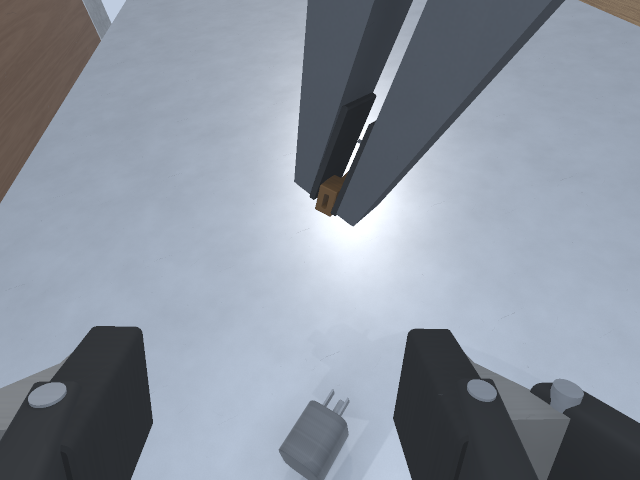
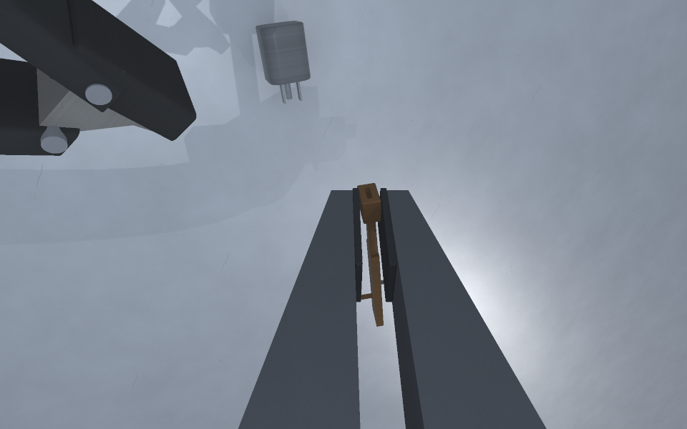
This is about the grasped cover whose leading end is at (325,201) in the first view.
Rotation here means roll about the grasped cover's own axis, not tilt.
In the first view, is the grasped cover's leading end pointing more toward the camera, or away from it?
toward

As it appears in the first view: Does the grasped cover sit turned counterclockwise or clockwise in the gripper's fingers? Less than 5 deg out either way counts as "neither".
counterclockwise

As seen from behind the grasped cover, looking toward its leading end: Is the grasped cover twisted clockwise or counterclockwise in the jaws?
clockwise

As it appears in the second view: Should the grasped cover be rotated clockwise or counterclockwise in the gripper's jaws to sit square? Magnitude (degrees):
8 deg clockwise

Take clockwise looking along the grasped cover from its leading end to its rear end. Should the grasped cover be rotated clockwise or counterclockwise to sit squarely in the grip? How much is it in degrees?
8 deg clockwise
